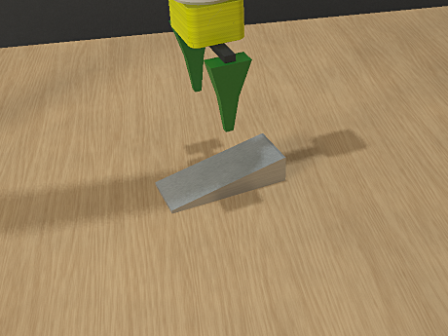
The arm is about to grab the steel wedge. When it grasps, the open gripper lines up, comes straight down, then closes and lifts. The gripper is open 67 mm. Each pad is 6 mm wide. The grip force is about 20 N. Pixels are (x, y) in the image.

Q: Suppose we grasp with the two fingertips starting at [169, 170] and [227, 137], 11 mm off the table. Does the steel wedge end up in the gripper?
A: No
